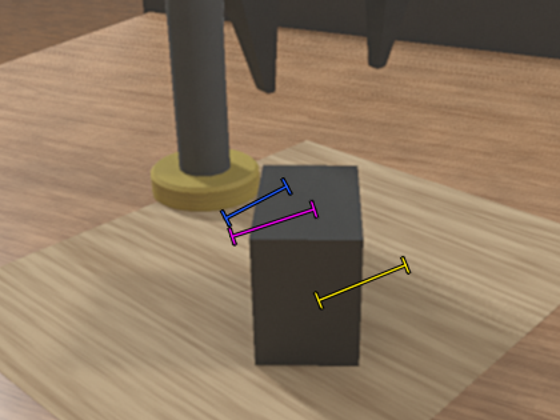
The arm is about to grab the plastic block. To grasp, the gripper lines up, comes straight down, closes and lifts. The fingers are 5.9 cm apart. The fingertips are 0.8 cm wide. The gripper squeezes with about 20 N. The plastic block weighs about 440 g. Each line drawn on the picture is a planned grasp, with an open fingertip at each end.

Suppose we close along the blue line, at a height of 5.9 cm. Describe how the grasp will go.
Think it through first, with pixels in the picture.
Open fingertips: (225, 218) and (286, 186)
Way in: clear.
The fingers overlap it by 2.4 cm from their tips.
They meet a corner or a slope.
That's too steep for friction to hold.
Answer: It slips out as the fingers close.
